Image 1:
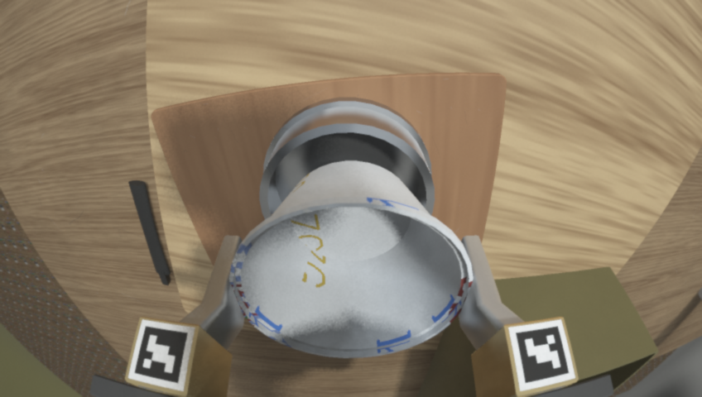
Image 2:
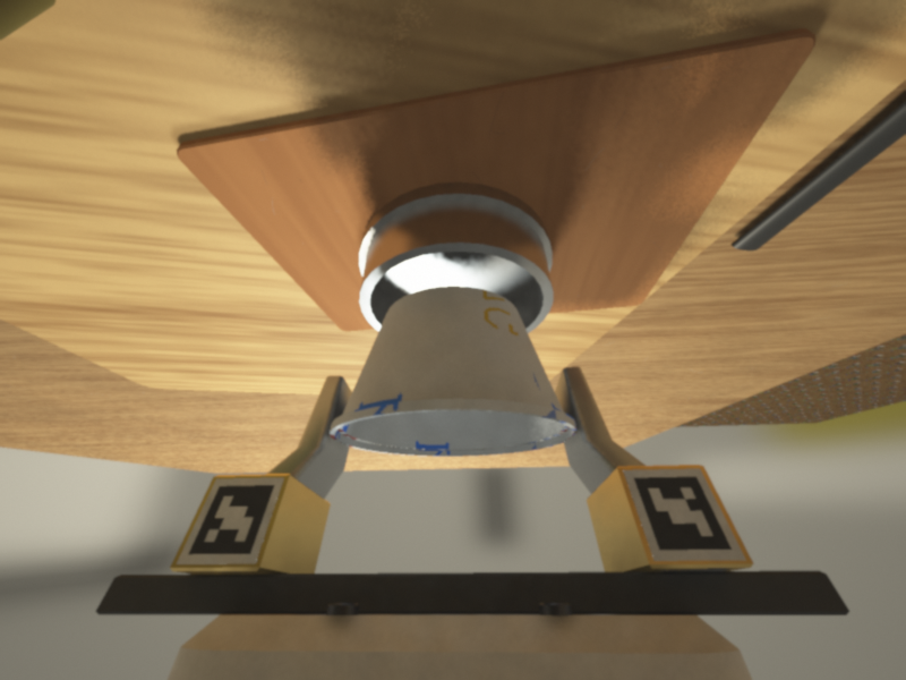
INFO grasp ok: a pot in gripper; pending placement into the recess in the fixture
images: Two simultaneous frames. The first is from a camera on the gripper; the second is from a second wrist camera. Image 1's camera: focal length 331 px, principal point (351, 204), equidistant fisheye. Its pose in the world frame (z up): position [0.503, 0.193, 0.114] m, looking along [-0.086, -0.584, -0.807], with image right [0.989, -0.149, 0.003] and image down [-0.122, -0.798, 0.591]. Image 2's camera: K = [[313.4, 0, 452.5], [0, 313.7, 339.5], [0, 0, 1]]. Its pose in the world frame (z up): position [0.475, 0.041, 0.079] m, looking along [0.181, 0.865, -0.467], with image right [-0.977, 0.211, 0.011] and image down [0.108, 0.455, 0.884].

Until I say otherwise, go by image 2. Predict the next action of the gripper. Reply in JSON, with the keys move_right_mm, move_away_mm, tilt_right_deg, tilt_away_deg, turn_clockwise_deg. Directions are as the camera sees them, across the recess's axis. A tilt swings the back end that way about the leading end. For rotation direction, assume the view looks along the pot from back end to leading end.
{"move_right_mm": 1.3, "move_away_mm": 0.2, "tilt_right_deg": 0, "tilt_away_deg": 0, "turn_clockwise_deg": 0}
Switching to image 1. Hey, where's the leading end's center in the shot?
(350, 216)
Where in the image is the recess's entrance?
(347, 206)
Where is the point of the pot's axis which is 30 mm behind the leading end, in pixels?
(351, 286)
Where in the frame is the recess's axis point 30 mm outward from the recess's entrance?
(346, 270)
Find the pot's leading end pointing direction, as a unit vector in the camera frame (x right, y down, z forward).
[-0.01, -0.59, 0.81]
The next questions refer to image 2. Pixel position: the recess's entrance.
(456, 312)
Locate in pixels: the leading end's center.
(452, 326)
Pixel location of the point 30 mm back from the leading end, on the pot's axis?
(453, 420)
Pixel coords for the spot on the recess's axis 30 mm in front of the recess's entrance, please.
(458, 401)
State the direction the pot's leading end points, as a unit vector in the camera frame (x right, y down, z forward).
[-0.01, -0.89, 0.46]
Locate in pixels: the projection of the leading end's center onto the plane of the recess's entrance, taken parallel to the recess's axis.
(452, 311)
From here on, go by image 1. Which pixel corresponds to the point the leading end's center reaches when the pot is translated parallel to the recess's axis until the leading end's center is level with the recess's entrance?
(350, 206)
